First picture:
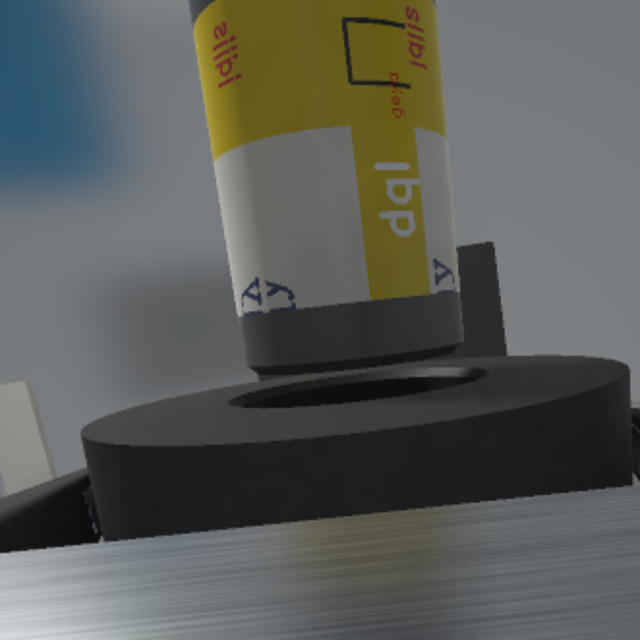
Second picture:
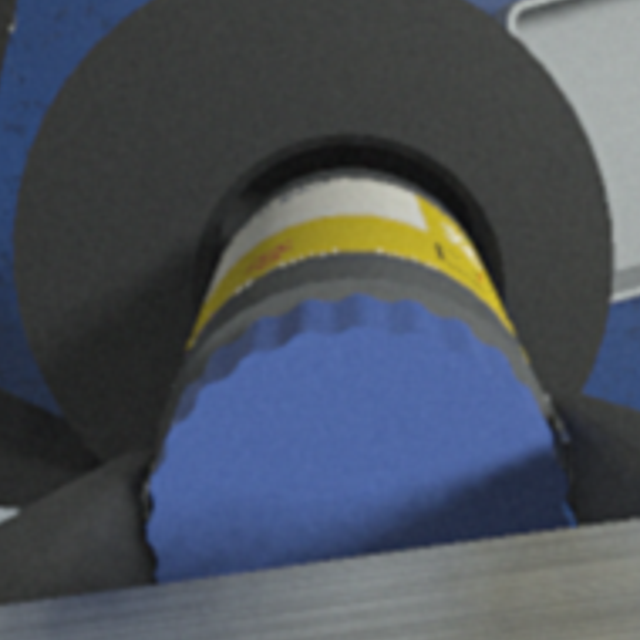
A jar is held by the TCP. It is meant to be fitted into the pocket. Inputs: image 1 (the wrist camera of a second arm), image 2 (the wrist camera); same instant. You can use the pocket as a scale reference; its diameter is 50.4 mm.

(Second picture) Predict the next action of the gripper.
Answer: It's lined up and straight, so guide it straight in.
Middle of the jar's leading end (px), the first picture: (356, 361)
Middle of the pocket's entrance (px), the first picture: (359, 385)
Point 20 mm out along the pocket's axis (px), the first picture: (347, 286)
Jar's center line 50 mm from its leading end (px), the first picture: (324, 97)
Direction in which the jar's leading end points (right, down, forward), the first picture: [0.11, 0.97, 0.22]
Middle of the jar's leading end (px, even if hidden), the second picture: (350, 303)
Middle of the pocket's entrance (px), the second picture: (350, 296)
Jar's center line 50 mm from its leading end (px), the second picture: (355, 402)
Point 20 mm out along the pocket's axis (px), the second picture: (351, 327)
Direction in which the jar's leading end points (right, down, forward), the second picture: [-0.05, -0.41, 0.91]
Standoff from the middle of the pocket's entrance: 4.9 mm
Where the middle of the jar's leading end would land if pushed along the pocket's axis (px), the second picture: (350, 296)
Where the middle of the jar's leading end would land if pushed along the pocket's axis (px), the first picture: (359, 385)
